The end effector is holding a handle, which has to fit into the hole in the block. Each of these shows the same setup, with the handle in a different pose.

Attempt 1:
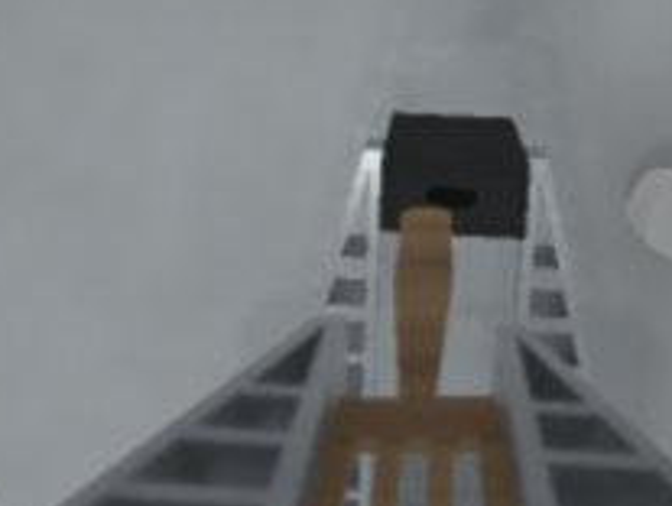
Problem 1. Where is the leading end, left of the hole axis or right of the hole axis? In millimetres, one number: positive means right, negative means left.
-5

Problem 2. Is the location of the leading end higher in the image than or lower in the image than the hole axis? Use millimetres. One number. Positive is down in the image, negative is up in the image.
-1

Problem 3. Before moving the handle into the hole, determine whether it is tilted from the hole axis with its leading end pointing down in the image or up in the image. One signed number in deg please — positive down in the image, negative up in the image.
0

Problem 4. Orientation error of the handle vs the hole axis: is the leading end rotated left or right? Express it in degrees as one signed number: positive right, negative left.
0
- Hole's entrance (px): (451, 197)
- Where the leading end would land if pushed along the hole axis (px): (427, 194)

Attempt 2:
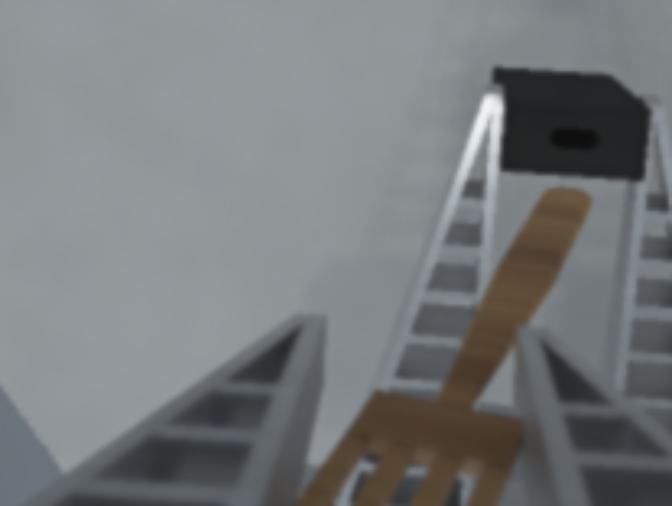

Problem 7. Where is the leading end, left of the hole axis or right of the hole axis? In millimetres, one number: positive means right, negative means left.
-4

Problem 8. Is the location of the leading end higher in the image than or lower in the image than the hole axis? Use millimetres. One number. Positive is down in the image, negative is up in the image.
+5

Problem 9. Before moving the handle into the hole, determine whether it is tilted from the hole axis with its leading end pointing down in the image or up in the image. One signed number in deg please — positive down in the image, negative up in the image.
-4

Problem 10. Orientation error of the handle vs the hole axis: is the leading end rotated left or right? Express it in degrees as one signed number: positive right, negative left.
+16
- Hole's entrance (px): (574, 139)
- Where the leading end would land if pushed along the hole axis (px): (554, 160)
